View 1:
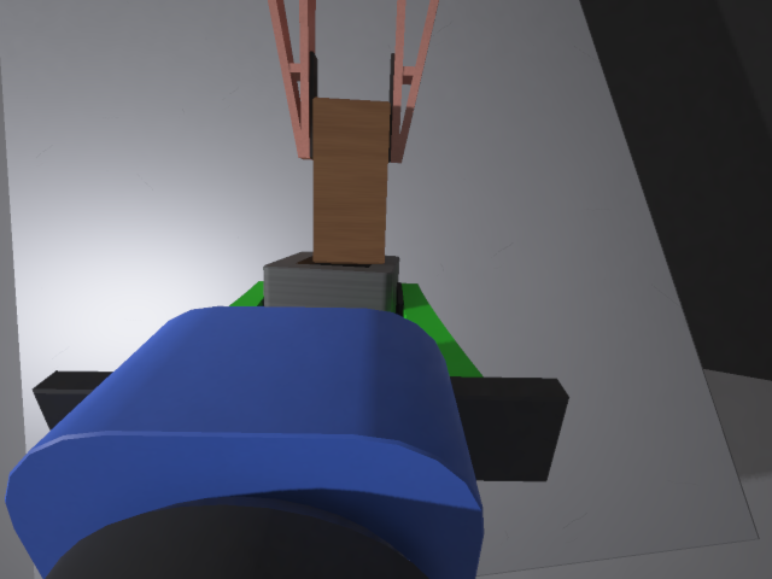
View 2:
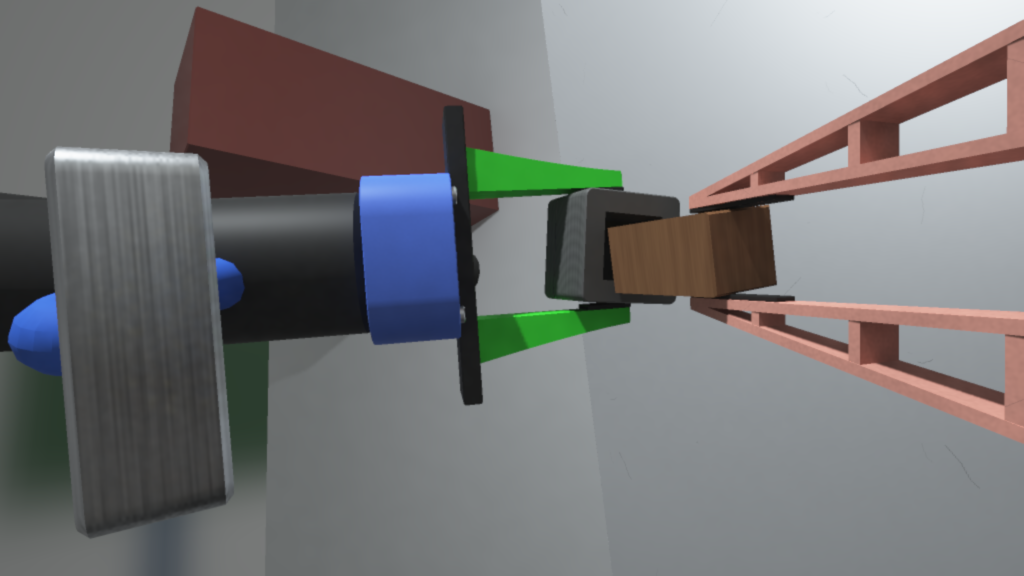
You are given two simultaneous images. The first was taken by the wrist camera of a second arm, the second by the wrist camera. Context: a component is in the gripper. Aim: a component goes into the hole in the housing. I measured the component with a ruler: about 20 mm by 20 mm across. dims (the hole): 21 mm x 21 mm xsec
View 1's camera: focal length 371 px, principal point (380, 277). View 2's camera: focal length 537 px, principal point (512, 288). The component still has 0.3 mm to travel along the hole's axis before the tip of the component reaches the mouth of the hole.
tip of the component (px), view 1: (349, 259)
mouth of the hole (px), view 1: (339, 260)
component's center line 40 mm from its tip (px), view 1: (351, 121)
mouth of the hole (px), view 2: (633, 247)
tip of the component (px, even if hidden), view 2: (637, 256)
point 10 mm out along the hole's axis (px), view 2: (652, 246)
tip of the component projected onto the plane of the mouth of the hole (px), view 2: (637, 256)
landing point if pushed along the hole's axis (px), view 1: (349, 260)
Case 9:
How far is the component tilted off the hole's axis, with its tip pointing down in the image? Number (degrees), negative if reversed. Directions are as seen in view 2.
0
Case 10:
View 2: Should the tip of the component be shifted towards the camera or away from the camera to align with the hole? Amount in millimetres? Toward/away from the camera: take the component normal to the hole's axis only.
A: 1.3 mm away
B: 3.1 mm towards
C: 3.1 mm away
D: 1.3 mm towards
D
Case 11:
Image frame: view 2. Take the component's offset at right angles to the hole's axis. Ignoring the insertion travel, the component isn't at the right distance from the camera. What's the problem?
It's too far from the camera.
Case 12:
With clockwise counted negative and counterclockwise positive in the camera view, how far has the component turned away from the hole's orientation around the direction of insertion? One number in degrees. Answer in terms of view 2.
+11°
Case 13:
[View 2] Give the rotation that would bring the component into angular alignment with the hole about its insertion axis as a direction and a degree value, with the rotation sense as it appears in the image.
clockwise 11 deg
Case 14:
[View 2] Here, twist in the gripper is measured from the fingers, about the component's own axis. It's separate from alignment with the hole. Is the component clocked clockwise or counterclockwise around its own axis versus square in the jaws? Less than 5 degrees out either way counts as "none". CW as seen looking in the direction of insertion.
counterclockwise
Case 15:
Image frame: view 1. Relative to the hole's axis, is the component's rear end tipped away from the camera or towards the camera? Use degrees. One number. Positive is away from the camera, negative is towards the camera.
1
